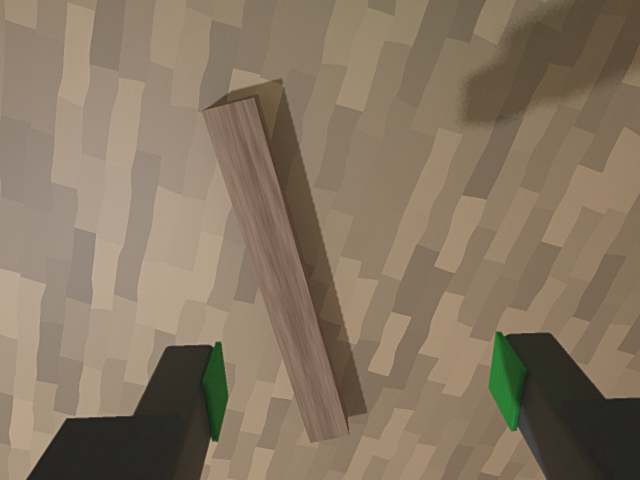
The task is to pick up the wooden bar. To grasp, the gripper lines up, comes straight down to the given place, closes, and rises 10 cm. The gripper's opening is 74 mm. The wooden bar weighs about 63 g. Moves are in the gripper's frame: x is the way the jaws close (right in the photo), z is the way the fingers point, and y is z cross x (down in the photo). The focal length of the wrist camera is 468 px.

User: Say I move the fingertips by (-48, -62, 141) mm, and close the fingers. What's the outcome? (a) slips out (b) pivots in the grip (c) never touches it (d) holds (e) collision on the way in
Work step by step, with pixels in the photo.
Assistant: Open fingertips: (163, 94) and (309, 89)
Their height above the table: 2 mm
Way in: clear.
The fingers overlap it by 16 mm from their tips.
Width at the pads: 26 mm
Once gripped, the pads press on it about 5° from head-on.
Weight: about 63 g
Center of mass: (287, 289), 106 mm horizontally from the middle of where it's gripped
The pads can hold that.
Answer: d

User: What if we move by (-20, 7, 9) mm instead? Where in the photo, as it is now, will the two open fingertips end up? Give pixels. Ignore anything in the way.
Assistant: (164, 371) and (410, 362)

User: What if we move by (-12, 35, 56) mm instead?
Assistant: (229, 354) and (406, 347)
